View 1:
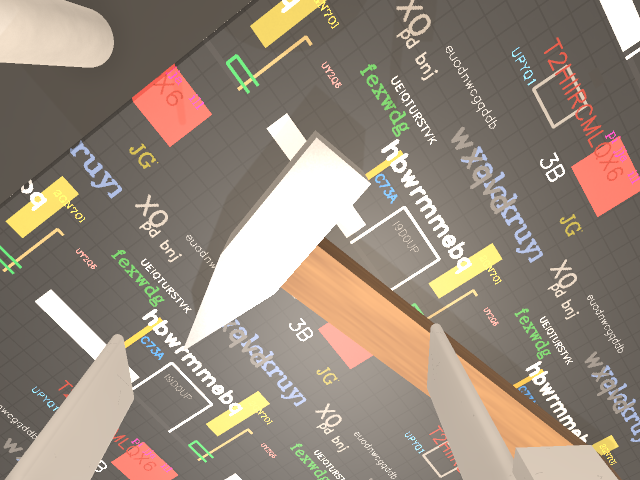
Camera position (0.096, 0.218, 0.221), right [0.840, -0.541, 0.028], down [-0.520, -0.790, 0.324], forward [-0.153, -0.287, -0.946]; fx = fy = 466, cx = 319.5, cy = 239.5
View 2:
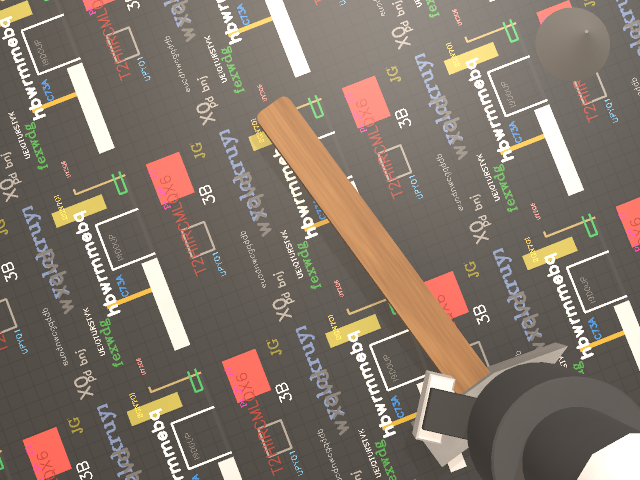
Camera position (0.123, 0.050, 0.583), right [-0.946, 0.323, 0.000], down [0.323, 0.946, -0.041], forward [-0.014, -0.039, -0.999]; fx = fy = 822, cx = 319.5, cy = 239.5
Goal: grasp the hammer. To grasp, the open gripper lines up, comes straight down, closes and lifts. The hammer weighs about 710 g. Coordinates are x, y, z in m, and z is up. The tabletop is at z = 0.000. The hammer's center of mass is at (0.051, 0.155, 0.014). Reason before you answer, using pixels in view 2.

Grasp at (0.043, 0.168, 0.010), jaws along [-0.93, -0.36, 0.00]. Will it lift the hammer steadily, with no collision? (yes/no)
Open fingertips: (436, 438) and (531, 357)
Their height above the table: 0.010 m
Way in: a finger hits the hammer at (539, 356).
Answer: no
